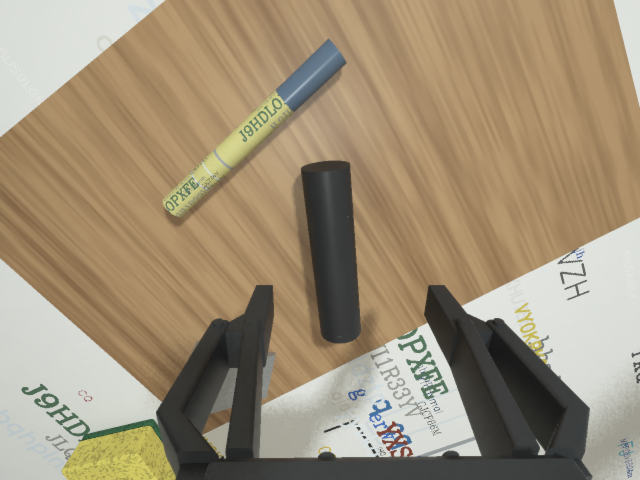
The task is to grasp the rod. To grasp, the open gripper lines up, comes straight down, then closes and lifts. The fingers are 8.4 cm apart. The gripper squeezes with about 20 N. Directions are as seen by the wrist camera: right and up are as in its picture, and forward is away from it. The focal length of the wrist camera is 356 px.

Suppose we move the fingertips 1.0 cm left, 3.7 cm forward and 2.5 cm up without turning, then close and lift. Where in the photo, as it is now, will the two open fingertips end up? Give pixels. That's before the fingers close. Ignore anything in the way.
(266, 252) and (394, 252)

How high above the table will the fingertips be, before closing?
2.3 cm

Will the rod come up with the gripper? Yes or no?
No

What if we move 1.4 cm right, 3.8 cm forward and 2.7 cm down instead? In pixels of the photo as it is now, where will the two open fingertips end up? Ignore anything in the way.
(302, 332) and (429, 331)

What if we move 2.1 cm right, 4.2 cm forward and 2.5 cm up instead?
(312, 251) and (438, 252)

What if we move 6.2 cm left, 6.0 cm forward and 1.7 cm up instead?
(198, 262) and (315, 262)

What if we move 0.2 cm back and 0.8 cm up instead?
(273, 286) and (426, 286)
